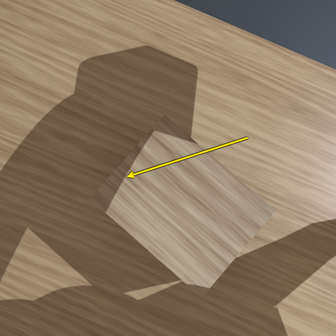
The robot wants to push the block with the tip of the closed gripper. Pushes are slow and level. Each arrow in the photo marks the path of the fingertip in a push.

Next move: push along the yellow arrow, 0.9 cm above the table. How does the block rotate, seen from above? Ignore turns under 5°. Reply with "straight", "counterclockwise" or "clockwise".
counterclockwise
